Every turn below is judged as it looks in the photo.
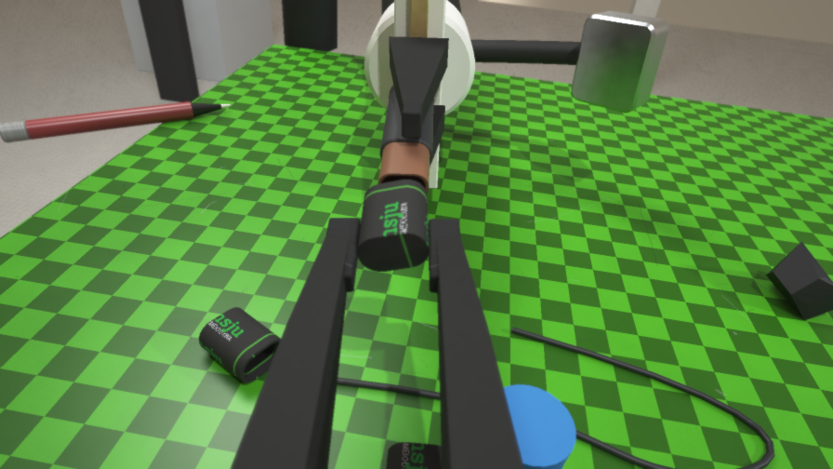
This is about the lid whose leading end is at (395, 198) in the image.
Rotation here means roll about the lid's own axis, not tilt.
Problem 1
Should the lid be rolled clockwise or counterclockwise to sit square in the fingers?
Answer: Clockwise
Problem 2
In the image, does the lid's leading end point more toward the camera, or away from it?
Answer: Away
